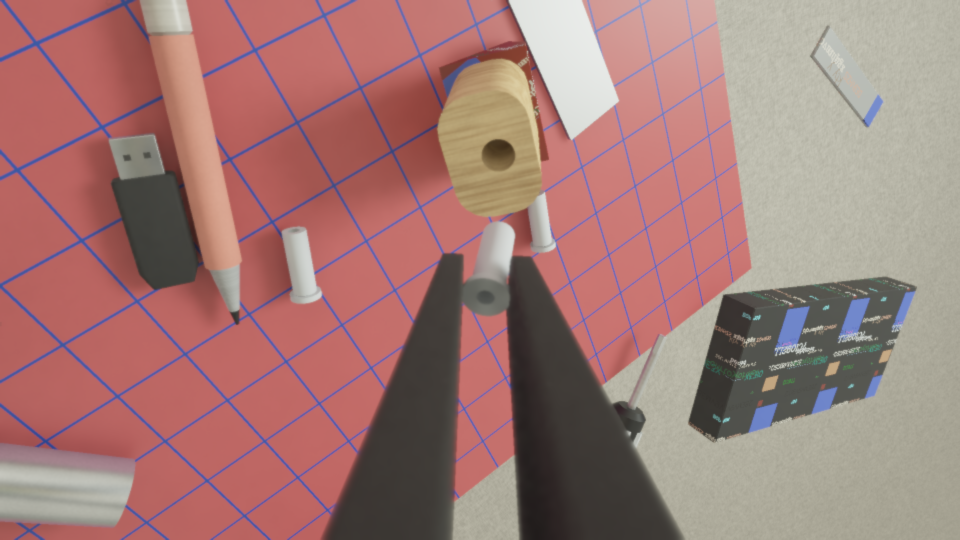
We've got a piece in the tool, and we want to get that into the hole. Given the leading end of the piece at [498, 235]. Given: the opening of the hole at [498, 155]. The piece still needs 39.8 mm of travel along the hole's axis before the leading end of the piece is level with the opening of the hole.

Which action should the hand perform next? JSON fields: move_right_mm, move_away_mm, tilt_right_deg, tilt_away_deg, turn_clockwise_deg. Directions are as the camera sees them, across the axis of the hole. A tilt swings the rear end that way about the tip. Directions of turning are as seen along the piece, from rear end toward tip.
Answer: {"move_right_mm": -1.9, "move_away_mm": -7.1, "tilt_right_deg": 4, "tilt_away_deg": -6, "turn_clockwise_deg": 0}

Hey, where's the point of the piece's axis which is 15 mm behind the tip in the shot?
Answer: [491, 269]

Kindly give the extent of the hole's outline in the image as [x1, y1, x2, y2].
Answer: [481, 139, 515, 171]

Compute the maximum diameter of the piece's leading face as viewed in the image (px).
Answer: 32

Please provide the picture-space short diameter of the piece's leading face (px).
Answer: 26

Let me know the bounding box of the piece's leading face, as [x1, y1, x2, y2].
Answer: [483, 221, 514, 248]

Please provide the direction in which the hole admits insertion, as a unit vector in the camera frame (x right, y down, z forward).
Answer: [0.06, -0.52, 0.85]

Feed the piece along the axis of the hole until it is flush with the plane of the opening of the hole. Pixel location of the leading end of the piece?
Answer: [502, 177]
